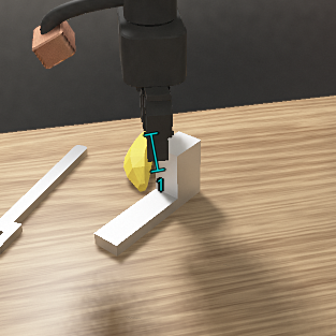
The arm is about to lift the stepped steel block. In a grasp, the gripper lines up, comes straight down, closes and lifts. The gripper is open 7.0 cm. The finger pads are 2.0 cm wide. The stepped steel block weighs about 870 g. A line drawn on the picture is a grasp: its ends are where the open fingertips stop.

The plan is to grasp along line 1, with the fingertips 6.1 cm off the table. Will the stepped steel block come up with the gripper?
No.
